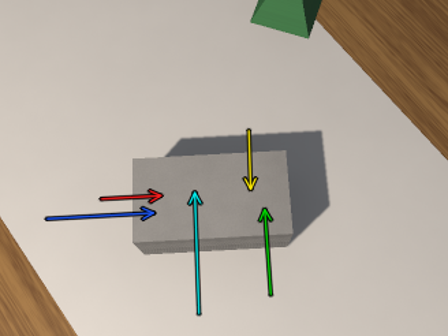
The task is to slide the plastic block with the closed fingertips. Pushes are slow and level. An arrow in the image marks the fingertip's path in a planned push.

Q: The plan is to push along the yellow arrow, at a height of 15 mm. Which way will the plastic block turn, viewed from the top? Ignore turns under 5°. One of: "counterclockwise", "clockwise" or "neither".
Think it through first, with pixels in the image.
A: The push goes from [248, 130] to [250, 189].
In the image, it goes mostly down.
The center of mass is at [212, 204].
The push's line passes right of the center of mass.
Pushing down, right of the center of mass, turns it clockwise.
Answer: clockwise
